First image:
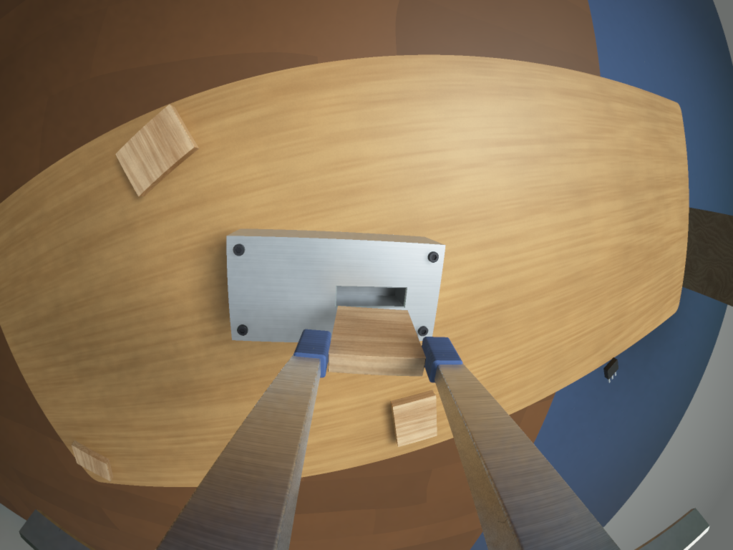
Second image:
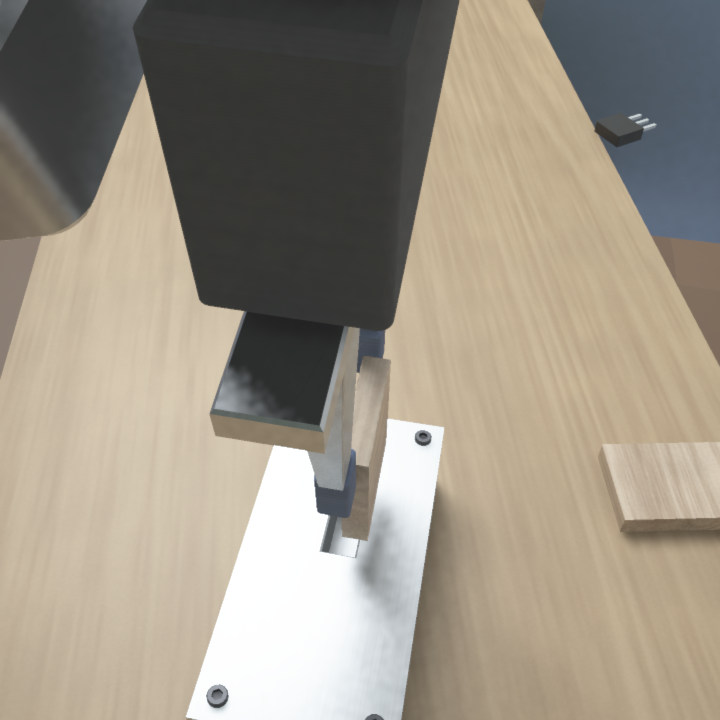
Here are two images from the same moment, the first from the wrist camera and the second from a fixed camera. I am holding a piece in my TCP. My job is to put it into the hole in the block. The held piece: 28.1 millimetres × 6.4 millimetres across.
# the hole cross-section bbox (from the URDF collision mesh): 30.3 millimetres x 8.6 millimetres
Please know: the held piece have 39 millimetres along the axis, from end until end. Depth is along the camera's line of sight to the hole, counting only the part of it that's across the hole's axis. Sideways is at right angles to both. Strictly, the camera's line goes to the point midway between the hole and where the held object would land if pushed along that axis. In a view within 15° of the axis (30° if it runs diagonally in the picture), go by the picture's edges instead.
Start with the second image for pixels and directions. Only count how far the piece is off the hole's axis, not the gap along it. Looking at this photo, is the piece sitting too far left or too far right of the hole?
It's sitting too far right.
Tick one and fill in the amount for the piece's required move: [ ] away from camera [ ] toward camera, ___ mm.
Away from camera, 2 mm
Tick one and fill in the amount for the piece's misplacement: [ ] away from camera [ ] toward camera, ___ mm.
Toward camera, 2 mm
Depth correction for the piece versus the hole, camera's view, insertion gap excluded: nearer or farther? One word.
farther
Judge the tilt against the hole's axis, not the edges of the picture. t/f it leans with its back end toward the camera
true
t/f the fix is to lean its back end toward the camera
false
